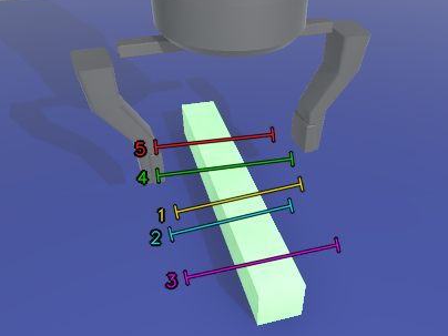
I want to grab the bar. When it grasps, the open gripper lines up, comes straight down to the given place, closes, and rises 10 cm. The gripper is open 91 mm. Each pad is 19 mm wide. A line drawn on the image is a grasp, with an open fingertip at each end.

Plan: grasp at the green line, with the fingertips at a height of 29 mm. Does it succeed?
No
